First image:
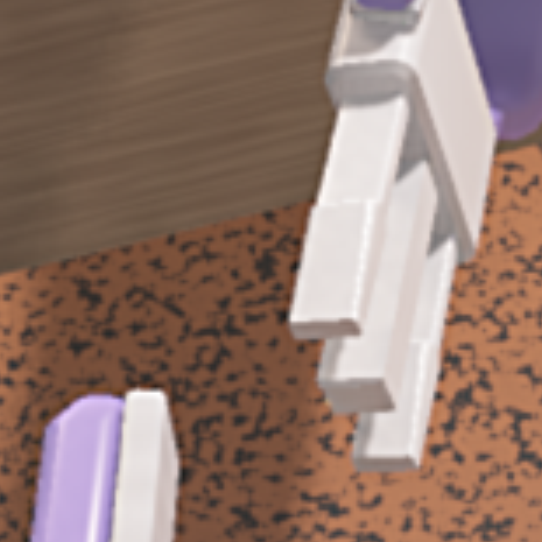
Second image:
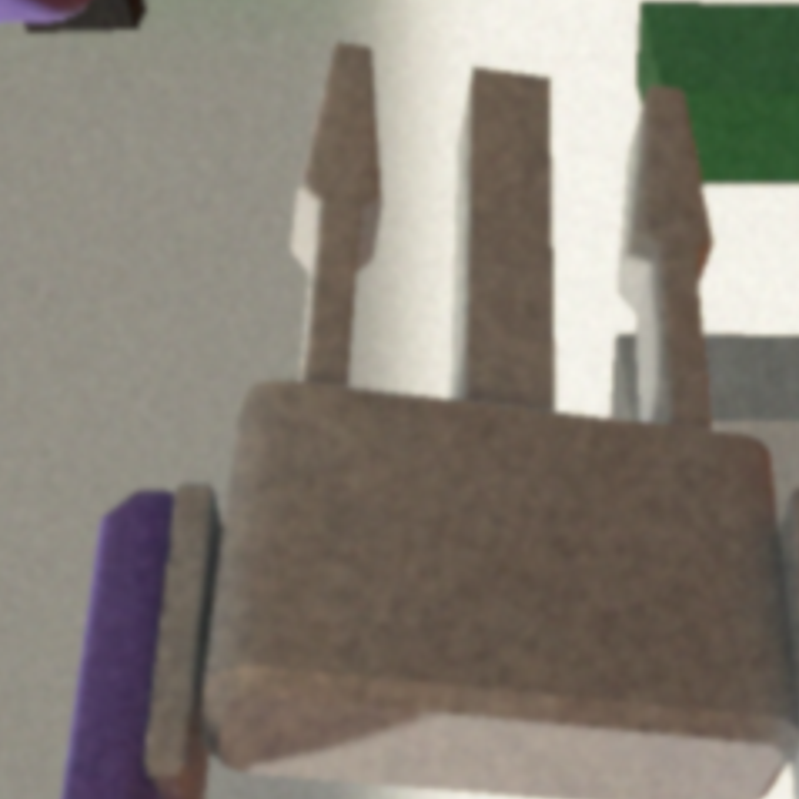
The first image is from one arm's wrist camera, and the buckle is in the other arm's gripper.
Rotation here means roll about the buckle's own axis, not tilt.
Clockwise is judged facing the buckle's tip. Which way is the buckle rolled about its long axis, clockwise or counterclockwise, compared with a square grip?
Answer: counterclockwise

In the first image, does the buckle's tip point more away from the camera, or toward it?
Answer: toward
